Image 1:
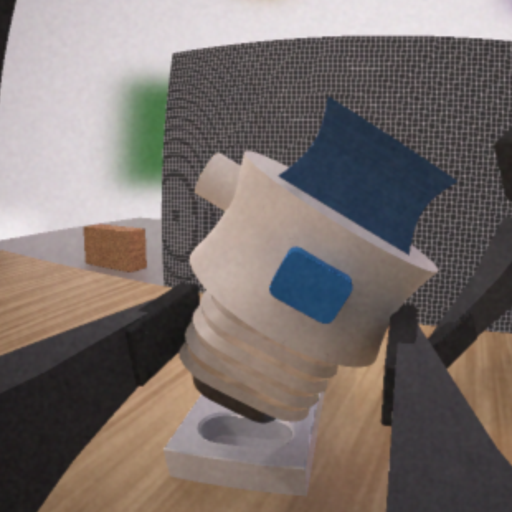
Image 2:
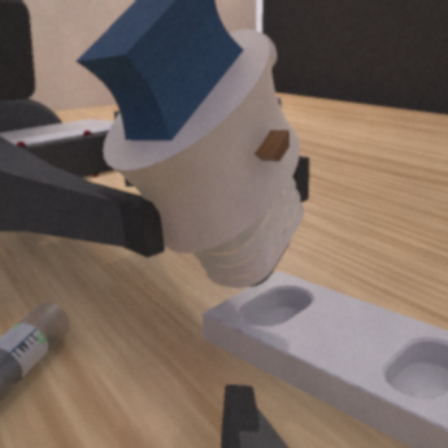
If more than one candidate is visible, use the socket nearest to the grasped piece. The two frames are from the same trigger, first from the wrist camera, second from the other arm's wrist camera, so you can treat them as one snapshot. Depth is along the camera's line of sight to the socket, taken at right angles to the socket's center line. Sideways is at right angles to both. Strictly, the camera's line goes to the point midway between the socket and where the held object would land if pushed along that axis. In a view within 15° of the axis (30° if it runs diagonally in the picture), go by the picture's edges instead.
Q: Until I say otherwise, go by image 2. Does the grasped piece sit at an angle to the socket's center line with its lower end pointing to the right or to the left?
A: right

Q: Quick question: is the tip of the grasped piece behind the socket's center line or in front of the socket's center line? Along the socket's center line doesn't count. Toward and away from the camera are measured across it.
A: behind

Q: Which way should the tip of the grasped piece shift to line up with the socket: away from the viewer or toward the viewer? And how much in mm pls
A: 4.3 mm toward

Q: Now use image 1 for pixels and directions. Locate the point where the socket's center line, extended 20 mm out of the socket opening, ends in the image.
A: (240, 377)

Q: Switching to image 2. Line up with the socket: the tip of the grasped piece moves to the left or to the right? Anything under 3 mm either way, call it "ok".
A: right

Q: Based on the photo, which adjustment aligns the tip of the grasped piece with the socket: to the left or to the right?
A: right

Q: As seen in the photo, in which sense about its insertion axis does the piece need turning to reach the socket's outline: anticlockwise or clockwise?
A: clockwise

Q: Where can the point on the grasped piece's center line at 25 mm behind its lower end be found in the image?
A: (239, 206)

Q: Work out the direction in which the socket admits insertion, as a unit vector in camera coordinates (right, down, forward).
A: [0.03, 0.86, 0.51]

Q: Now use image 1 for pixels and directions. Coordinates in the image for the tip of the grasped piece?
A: (234, 396)

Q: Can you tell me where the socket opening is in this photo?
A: (245, 429)

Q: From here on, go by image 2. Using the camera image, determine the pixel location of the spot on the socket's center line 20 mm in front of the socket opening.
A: (279, 255)

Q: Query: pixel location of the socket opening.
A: (277, 304)

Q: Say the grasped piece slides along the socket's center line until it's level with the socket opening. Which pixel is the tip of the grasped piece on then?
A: (262, 298)

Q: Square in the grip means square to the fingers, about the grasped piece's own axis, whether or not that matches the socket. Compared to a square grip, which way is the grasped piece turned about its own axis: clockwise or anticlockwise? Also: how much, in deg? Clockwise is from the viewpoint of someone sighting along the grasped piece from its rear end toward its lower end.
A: 12° anticlockwise

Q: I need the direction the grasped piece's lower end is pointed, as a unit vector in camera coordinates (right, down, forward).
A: [0.39, 0.57, 0.72]

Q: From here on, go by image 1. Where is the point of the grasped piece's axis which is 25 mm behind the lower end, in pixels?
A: (269, 334)

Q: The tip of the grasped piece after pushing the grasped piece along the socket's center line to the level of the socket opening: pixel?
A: (239, 441)

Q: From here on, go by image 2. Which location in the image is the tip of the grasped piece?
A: (263, 257)

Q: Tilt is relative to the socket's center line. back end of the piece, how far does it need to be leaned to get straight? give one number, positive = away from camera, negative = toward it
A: +23°
